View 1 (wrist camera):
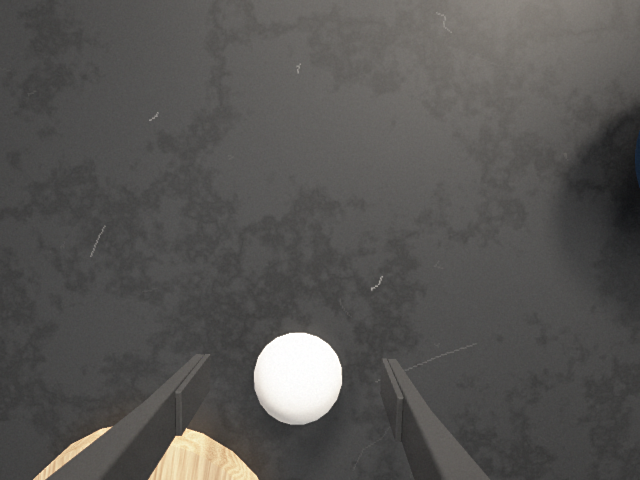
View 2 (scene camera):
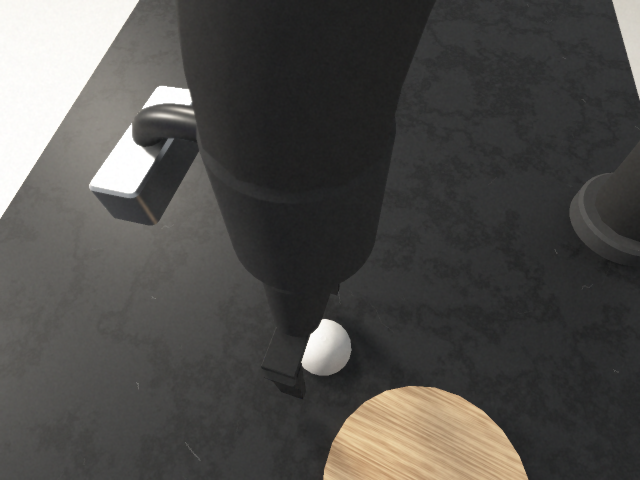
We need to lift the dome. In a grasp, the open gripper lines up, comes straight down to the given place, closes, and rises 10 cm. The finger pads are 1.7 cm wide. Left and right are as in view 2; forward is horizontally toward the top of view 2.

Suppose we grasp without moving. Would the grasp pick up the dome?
No.
